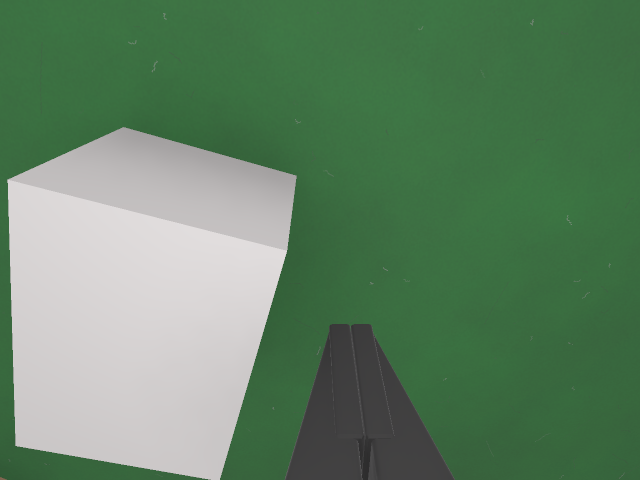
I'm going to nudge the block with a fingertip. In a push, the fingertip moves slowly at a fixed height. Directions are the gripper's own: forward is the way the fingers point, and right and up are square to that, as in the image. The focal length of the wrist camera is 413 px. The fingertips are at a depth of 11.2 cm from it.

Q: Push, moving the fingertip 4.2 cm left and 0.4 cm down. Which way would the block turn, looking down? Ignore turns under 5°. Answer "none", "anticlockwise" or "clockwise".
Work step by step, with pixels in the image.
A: The push goes from (349, 351) to (193, 361).
In the image, it goes mostly left.
The center of mass is at (169, 297). Projected to the push's height, it's at (163, 309).
The push's line passes below the center of mass.
Pushing left, below the center of mass, turns it clockwise.
Answer: clockwise
